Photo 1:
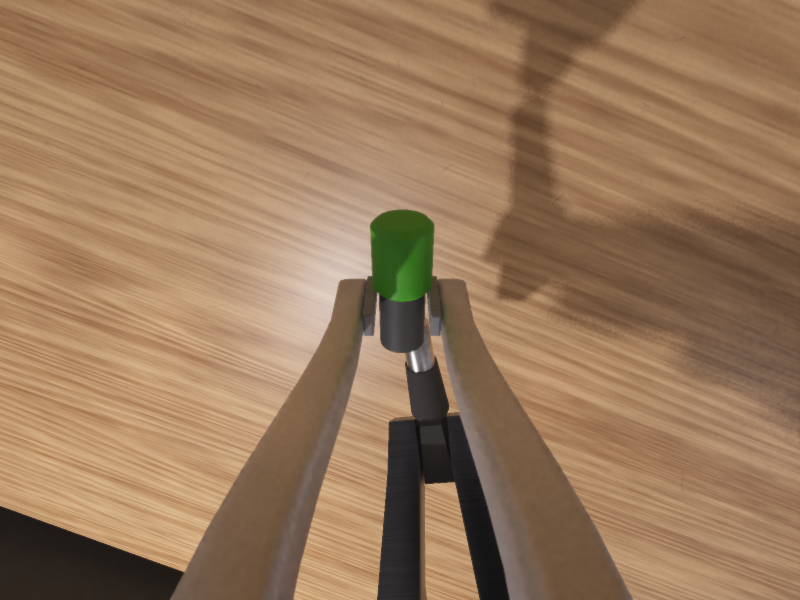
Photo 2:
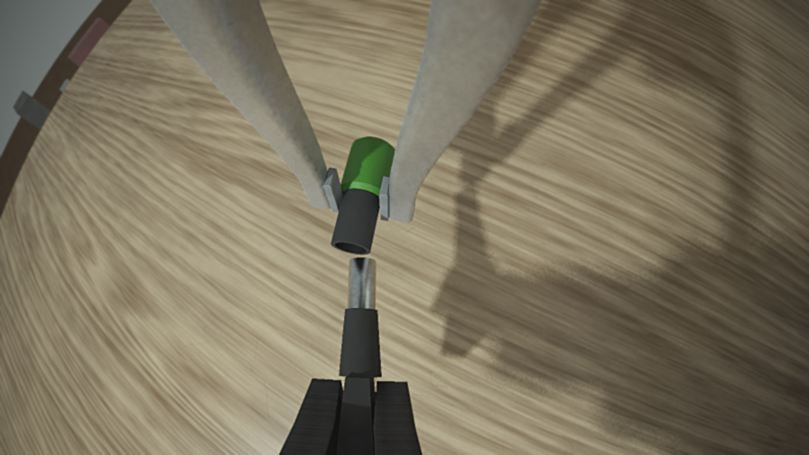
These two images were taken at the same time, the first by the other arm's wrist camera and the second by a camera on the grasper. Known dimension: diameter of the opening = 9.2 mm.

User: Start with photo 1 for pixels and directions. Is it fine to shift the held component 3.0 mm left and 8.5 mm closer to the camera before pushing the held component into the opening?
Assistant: No. Swing the held component's back end 10 degrees left, pivoting on its tip. Then make that move, and guide it straight in.
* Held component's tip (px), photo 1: (413, 322)
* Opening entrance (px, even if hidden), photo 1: (402, 339)
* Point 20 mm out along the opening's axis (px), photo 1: (402, 393)
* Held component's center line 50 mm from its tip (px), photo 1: (436, 438)
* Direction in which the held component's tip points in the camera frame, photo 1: [-0.17, -0.81, -0.55]
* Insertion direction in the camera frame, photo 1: [0.00, -0.83, -0.55]
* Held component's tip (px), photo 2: (362, 260)
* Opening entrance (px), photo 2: (350, 248)
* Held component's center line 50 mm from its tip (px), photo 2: (360, 427)
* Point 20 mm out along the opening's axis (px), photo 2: (335, 317)
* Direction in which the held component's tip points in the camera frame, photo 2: [0.00, -0.94, 0.34]
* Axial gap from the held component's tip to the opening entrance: 0.8 mm
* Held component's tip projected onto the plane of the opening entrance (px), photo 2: (363, 258)
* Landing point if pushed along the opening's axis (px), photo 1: (413, 320)
